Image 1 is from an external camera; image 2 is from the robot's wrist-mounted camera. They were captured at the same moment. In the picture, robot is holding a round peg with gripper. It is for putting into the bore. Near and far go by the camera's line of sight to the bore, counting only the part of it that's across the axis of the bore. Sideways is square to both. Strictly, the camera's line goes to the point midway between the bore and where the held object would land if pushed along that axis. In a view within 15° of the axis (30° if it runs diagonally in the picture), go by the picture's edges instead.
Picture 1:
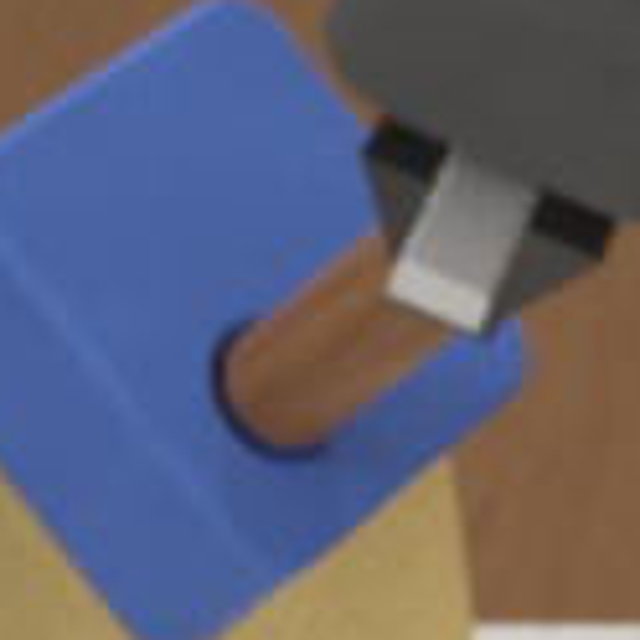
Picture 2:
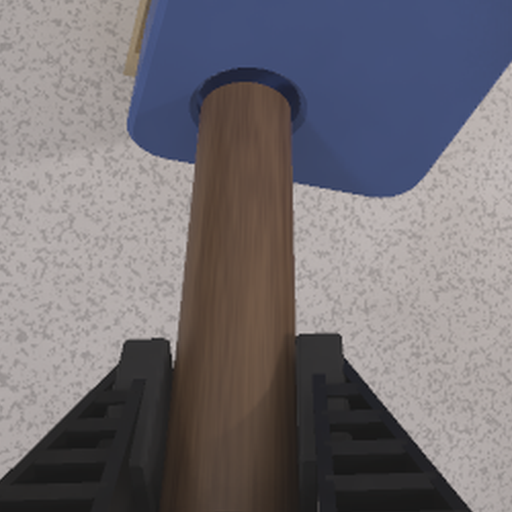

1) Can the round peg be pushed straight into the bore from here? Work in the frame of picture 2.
Yes. It's lined up and straight, so slide it straight in.
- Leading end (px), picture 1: (282, 388)
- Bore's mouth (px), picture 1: (280, 391)
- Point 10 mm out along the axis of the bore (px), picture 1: (318, 361)
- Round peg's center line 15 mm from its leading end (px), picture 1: (338, 343)
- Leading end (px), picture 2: (245, 113)
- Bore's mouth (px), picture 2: (248, 109)
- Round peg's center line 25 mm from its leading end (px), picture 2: (241, 226)
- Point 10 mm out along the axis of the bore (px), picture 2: (247, 150)
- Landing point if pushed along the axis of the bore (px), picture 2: (246, 108)
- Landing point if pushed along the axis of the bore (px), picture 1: (277, 392)
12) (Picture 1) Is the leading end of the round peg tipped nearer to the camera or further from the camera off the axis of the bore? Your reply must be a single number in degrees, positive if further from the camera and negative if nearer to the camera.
0
